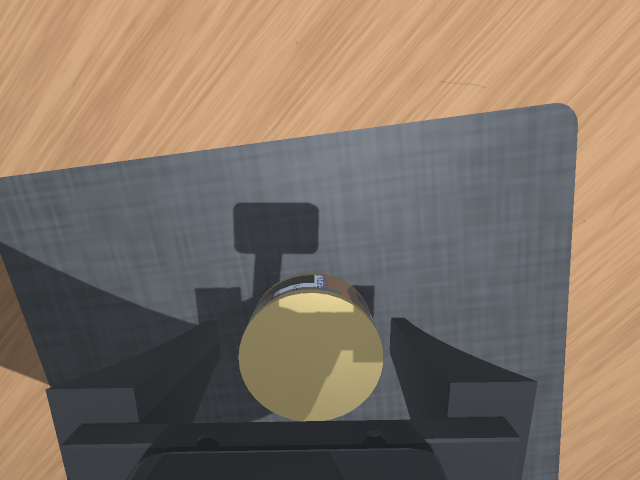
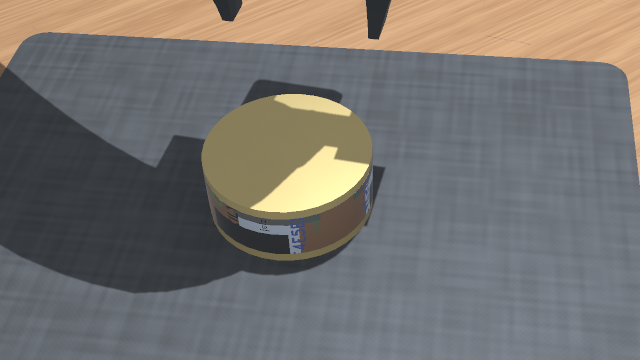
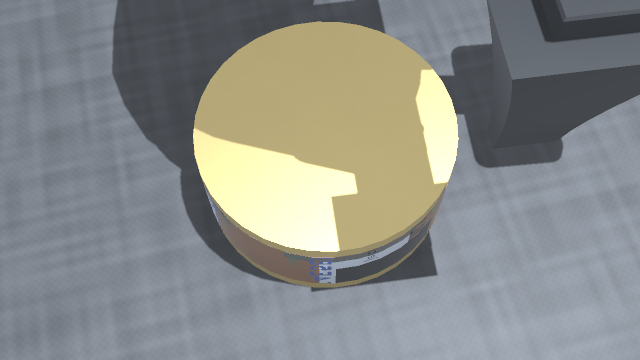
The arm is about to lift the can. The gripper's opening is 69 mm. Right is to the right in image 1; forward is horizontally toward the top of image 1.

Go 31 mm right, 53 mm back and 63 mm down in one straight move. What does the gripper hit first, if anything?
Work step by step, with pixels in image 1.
Path of the gripper's tip: (304, 336) to (357, 359)
Height above the table: 81 mm to 19 mm
After 65 mm, a finger hits the can at (282, 365).
Answer: The can
